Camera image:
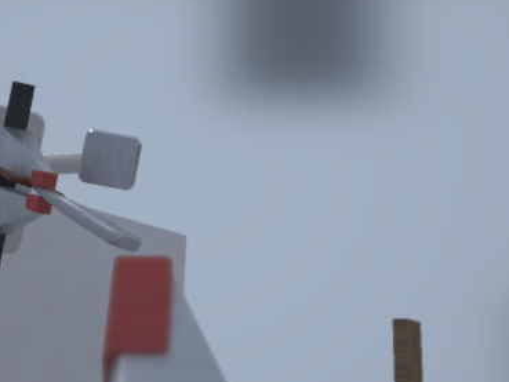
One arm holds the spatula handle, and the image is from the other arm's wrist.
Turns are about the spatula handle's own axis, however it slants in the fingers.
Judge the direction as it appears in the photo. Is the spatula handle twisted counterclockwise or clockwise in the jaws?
clockwise
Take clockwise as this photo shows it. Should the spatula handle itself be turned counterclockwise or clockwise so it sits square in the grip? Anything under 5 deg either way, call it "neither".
counterclockwise
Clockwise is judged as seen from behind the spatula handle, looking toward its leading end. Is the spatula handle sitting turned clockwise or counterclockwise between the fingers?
counterclockwise
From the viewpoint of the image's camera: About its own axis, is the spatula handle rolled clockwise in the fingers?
yes
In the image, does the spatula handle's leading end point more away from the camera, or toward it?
toward
